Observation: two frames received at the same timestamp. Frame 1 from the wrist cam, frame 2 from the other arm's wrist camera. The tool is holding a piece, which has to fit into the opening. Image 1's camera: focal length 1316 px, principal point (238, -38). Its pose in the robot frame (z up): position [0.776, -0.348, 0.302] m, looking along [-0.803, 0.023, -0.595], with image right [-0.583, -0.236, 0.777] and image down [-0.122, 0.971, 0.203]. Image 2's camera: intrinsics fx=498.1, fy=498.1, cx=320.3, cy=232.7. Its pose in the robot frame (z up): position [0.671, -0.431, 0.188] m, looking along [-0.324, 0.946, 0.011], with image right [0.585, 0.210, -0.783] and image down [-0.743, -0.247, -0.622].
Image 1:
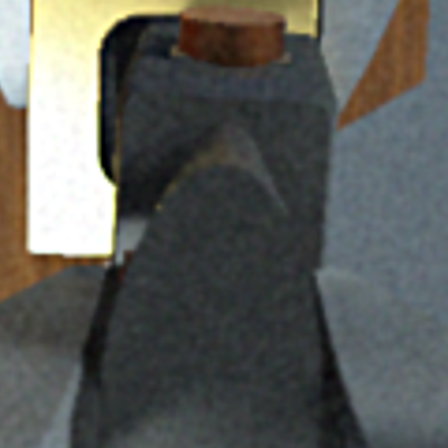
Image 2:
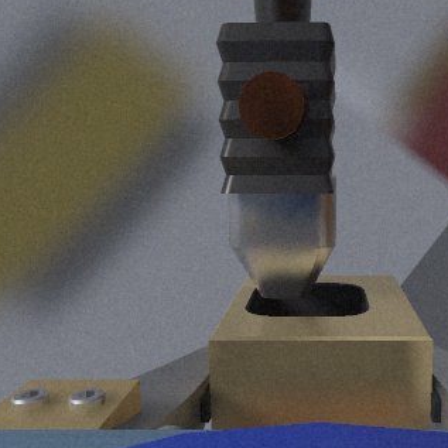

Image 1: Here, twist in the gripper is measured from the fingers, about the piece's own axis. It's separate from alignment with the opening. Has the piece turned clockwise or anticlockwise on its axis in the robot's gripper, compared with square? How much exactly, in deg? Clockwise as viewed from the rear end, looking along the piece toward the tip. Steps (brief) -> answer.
Across its tip, its midline runs from (190, 114) to (263, 119)
Square in the fingers, that would run from (189, 116) to (263, 118)
So it's rolled about 2° clockwise
Final answer: 2° clockwise
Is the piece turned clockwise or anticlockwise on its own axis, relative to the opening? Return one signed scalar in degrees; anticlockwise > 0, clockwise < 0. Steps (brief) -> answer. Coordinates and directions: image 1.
Across its tip, its midline runs from (190, 114) to (263, 119)
Matched to the opening, that would run from (189, 116) to (263, 118)
So it's rolled about 2° clockwise
Final answer: -2
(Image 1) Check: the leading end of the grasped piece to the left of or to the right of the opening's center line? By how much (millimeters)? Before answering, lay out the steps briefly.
Tip at (226, 117), opening at (190, 107)
Gap along the axis ≈ 1.1 mm
Pushed straight in, it lands at (226, 115)
Its miss has a component of 35.8 px to the right
Scale that way ≈ 6.6 px/mm
Offset = 35.8 / 6.6 = 5.4 mm
Final answer: 5.4 mm right
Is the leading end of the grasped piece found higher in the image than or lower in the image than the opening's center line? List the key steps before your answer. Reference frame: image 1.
Tip at (226, 117), opening at (190, 107)
Gap along the axis ≈ 1.1 mm
Pushed straight in, it lands at (226, 115)
Its miss has a component of 7.8 px toward the bottom of the picture
Scale that way ≈ 6.46 px/mm
Offset = 7.8 / 6.46 = 1.2 mm
Final answer: lower
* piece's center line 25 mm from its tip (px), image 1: (223, 162)
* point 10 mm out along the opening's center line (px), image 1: (187, 123)
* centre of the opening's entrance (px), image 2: (308, 297)
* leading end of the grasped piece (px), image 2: (286, 292)
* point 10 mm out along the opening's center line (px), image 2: (308, 257)
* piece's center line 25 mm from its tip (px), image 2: (285, 191)
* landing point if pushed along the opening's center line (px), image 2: (286, 296)
